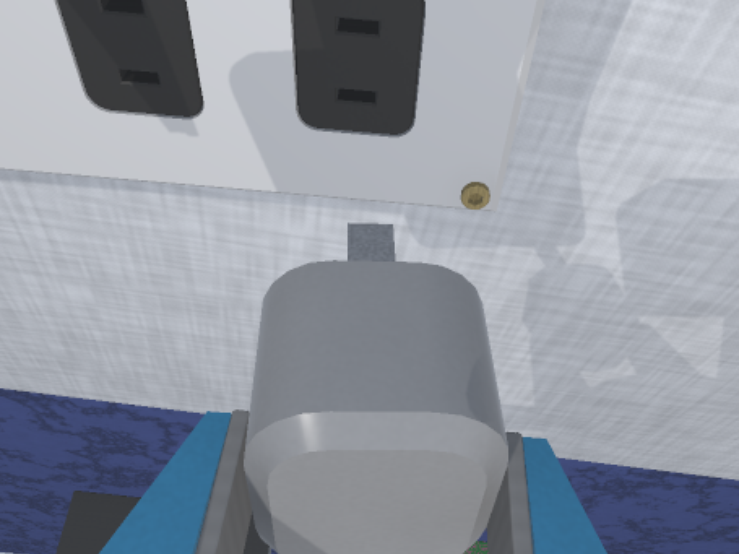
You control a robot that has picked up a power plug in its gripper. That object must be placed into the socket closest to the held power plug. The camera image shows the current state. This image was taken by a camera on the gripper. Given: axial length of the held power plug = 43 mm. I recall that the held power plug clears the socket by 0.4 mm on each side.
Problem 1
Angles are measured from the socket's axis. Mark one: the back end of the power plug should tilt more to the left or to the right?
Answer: left
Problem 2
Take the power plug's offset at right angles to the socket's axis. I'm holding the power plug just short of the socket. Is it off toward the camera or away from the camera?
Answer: It's off away from the camera.
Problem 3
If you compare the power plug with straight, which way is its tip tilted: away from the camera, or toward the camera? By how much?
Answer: Away from the camera, 4 degrees
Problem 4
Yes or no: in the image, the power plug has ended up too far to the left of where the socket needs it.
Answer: No
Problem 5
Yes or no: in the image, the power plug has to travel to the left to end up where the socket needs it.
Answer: Yes
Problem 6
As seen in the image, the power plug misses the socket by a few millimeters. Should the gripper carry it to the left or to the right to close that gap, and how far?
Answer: To the left, 6 mm
